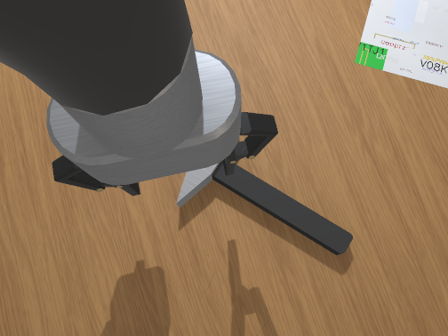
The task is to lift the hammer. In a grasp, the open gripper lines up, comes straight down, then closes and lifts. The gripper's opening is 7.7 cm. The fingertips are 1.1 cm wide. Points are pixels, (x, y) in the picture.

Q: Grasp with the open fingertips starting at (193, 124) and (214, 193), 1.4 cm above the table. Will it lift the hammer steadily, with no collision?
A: Yes.
